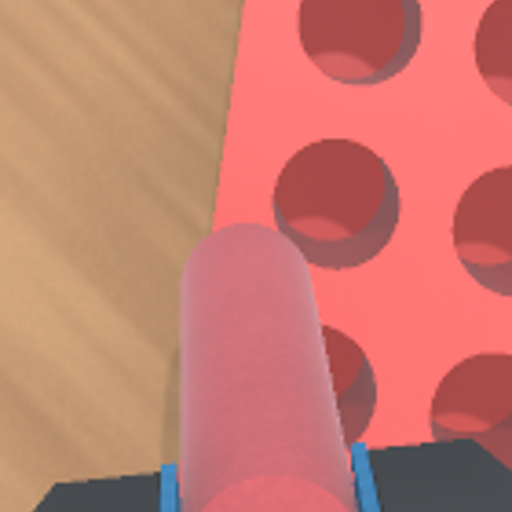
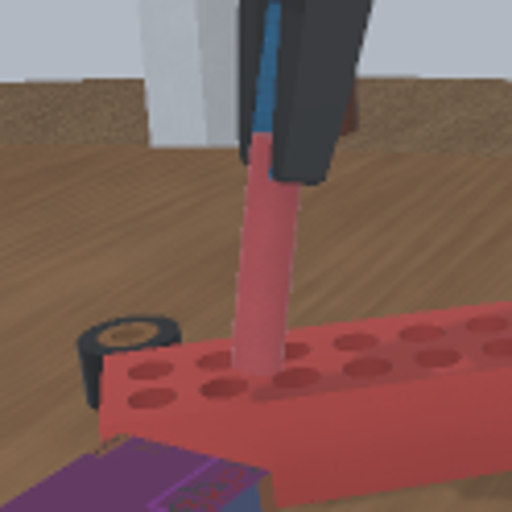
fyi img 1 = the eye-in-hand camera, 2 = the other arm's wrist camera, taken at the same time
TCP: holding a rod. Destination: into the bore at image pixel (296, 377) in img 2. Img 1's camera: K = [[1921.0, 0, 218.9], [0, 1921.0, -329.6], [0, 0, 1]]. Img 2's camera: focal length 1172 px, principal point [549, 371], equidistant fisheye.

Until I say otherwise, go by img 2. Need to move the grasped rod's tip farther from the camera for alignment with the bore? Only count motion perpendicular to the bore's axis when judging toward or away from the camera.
yes
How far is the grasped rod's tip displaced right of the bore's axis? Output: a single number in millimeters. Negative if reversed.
-9.3
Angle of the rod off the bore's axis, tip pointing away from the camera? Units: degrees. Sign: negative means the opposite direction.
-5
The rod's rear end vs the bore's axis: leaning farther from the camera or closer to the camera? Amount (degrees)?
farther, 5 degrees
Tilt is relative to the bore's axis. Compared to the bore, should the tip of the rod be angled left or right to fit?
Right.
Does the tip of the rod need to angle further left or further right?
Further right
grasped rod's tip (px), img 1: [246, 287]
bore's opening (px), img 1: [311, 391]
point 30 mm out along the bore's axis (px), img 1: [320, 458]
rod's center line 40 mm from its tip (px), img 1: [264, 467]
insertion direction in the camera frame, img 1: [0.02, 0.18, 0.98]
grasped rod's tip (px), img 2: [256, 366]
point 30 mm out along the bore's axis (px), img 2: [284, 263]
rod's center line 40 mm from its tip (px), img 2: [272, 202]
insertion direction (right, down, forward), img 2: [0.01, 0.92, 0.40]
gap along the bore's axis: 7.7 mm
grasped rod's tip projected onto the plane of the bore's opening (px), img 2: [260, 395]
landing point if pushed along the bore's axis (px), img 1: [246, 277]
